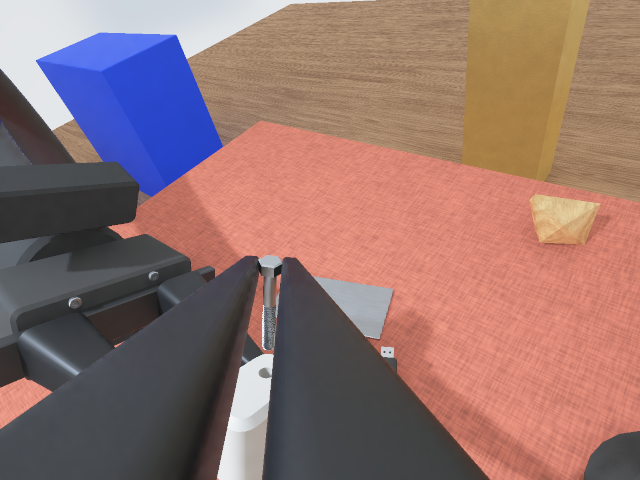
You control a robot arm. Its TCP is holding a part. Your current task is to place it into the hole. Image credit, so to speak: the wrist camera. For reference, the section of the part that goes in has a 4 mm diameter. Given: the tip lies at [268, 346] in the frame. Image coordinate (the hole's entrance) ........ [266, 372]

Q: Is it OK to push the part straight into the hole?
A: Not yet. Tilt the part's tail end 6° farther from the camera, pivoting on its tip. Shift the part 0.0062 m closer to the camera. Then slide it straight in.

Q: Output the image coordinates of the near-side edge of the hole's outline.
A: [266, 378]

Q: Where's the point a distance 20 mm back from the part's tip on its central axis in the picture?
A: [269, 294]

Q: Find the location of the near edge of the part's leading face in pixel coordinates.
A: [268, 350]

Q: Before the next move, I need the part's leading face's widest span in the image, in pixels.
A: 13

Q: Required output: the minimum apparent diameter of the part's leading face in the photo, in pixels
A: 9

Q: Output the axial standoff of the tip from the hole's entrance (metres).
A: 0.0051

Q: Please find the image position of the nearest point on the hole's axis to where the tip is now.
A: [266, 359]

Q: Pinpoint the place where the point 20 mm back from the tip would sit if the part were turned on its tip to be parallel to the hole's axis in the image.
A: [269, 290]

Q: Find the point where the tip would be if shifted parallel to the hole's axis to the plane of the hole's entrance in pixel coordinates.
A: [267, 359]

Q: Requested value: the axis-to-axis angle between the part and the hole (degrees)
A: 6
